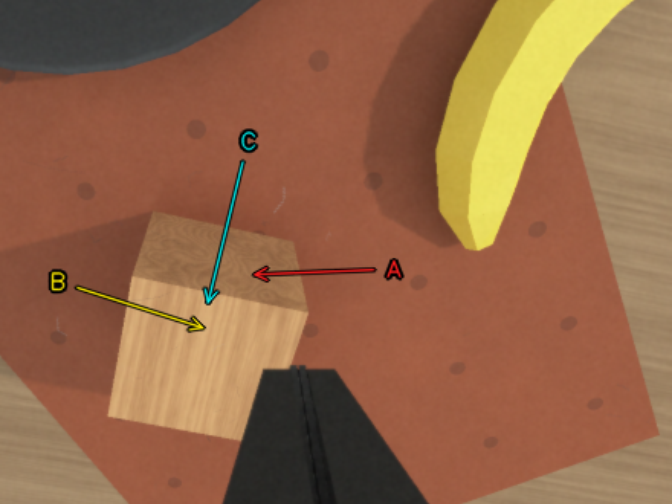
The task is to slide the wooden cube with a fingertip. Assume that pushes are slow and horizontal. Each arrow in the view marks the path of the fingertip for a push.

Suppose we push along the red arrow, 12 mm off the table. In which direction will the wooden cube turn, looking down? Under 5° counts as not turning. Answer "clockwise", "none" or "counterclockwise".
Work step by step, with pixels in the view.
The push goes from [374, 269] to [255, 274].
In the view, it goes mostly left.
The center of mass is at [206, 323]. Projected to the push's height, it's at [207, 301].
The push's line passes above the center of mass.
Pushing left, above the center of mass, turns it counterclockwise.
Answer: counterclockwise
